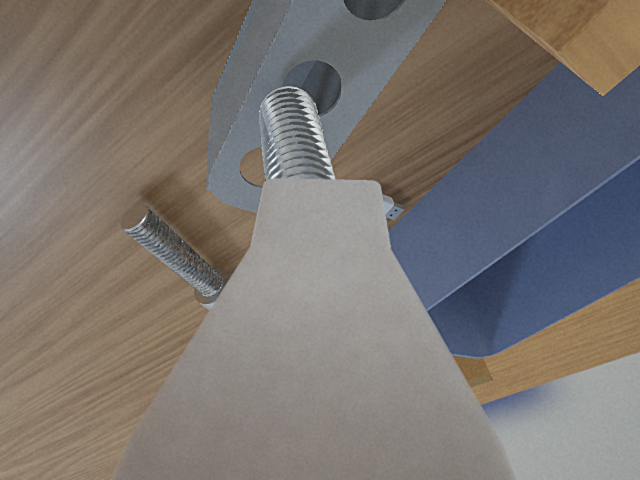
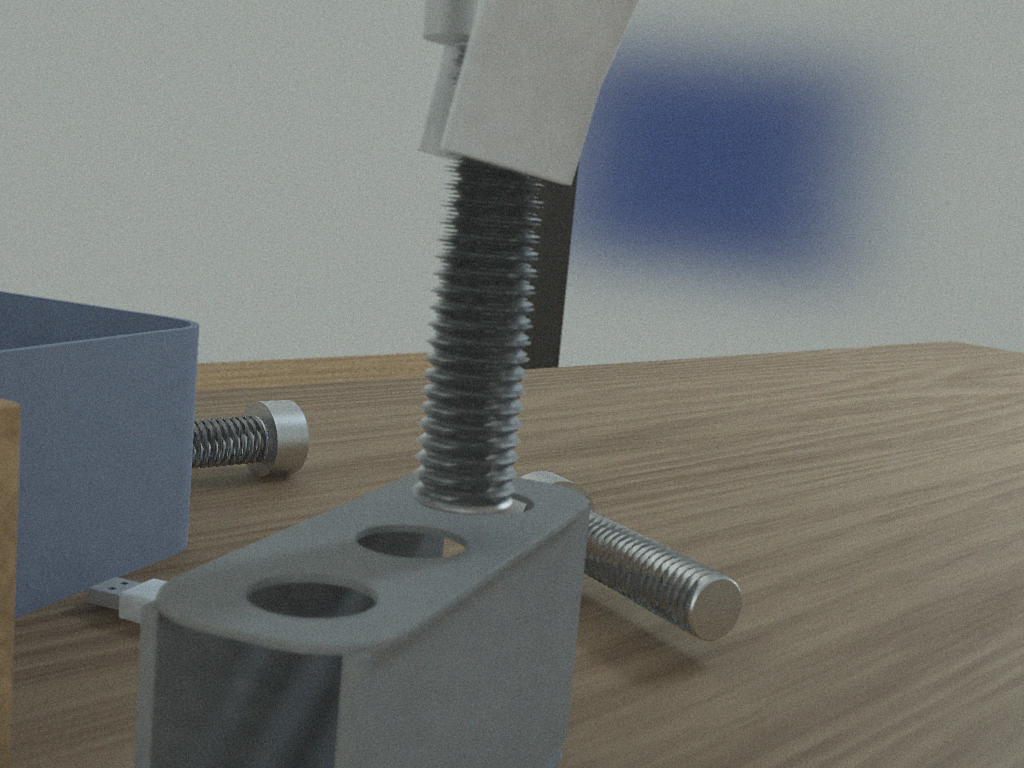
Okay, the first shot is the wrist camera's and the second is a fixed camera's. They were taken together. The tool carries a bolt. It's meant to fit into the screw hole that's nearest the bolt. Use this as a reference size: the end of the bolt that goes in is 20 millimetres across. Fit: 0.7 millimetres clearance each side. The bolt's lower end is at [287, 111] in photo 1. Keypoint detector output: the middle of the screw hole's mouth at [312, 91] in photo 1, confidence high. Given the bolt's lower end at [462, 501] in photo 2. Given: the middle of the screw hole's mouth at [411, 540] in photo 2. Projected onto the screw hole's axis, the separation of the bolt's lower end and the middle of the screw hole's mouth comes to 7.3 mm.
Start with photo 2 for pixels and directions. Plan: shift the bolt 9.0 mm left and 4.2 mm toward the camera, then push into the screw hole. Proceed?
Yes. It's already straight, so go ahead.

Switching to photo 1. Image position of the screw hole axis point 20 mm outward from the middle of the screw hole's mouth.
[321, 123]

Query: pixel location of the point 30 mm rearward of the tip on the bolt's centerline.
[297, 167]

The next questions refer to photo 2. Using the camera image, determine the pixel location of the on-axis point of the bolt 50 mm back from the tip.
[488, 241]

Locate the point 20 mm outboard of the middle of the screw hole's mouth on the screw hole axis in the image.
[420, 437]

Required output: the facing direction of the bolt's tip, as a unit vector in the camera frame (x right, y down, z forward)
[-0.10, 0.98, 0.16]

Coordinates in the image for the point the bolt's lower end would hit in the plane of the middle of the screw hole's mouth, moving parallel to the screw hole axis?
[459, 538]

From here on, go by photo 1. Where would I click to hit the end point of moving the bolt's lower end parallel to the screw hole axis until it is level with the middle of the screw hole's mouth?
[285, 100]
